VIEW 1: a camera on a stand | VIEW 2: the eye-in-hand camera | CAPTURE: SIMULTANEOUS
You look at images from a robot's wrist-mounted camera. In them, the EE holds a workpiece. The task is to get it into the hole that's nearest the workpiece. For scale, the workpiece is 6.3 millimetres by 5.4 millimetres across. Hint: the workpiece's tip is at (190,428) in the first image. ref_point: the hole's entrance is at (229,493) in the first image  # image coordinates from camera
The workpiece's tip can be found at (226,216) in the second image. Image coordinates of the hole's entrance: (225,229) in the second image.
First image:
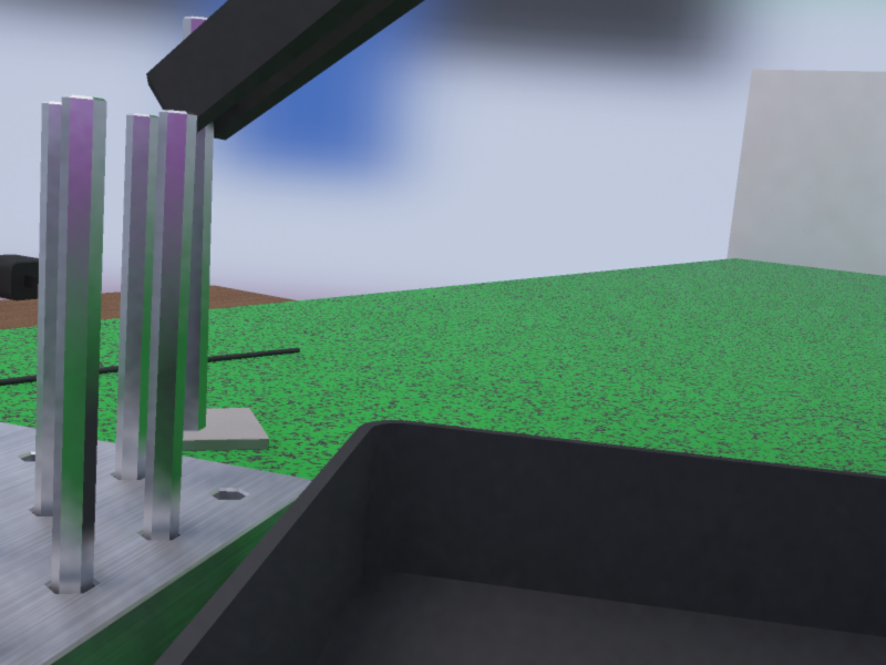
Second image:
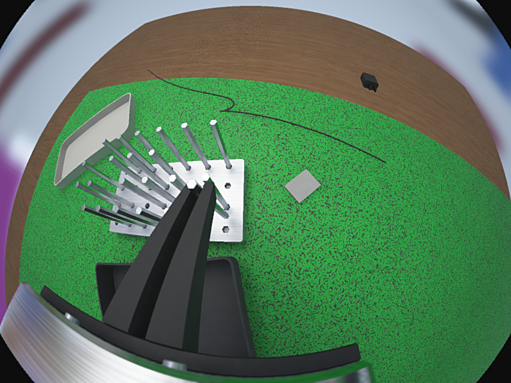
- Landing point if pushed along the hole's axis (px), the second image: (228,218)

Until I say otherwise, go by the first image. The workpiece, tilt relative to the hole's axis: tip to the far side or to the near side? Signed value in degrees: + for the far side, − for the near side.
2

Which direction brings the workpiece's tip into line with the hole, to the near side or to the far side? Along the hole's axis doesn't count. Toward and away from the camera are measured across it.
Near side

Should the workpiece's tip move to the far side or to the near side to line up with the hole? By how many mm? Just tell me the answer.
8 mm to the near side
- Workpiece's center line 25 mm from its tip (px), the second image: (219,210)
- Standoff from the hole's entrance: 12 mm
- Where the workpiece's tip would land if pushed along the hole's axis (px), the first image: (188,481)

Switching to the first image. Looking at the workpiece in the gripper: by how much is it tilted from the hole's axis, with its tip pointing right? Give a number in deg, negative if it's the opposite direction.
1
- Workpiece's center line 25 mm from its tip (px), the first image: (193,311)
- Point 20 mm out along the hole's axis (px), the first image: (233,399)
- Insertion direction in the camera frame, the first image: [-0.09, 0.98, 0.16]

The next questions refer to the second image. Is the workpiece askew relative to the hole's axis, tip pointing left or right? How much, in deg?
2° right

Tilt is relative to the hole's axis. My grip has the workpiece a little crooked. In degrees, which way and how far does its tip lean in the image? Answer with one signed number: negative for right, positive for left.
-2°
